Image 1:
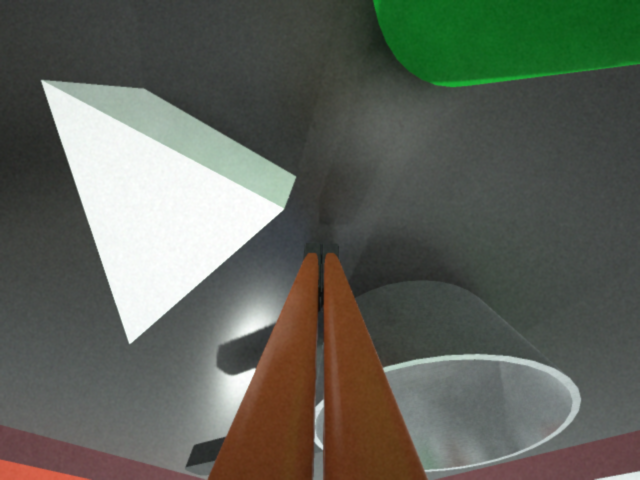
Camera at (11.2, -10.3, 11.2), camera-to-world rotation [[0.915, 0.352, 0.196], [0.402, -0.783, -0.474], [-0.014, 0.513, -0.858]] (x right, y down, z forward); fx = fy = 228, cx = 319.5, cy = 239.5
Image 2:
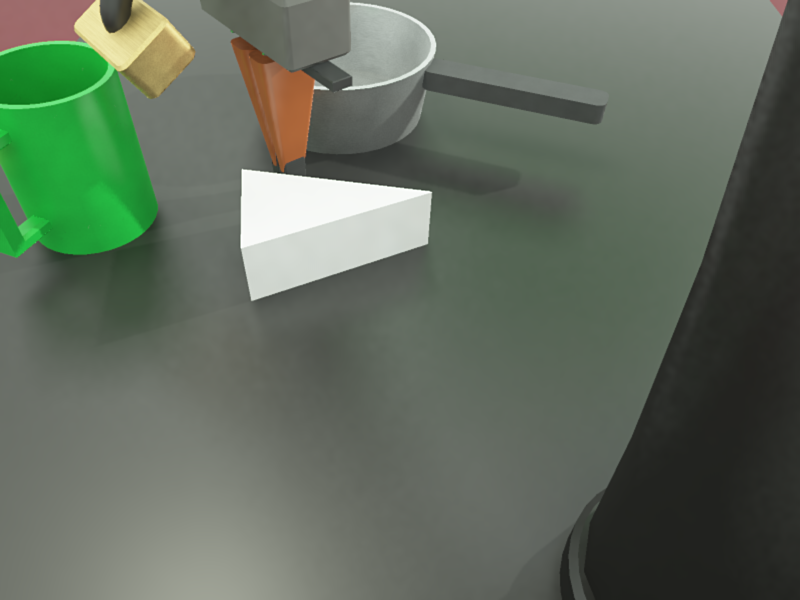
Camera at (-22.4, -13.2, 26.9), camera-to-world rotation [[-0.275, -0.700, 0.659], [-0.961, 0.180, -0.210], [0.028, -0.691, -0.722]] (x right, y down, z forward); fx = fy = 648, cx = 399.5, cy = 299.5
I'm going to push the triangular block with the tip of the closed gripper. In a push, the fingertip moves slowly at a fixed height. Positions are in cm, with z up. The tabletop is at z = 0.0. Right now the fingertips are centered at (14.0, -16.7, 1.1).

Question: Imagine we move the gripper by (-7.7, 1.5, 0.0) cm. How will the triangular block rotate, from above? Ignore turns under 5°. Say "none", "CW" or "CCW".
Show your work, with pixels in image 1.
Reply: The push goes from (321, 255) to (175, 170).
In image 1, it goes mostly left.
The center of mass is at (184, 217). Projected to the push's height, it's at (193, 210).
The push's line passes above the center of mass.
Pushing left, above the center of mass, turns it counterclockwise.
Answer: CCW
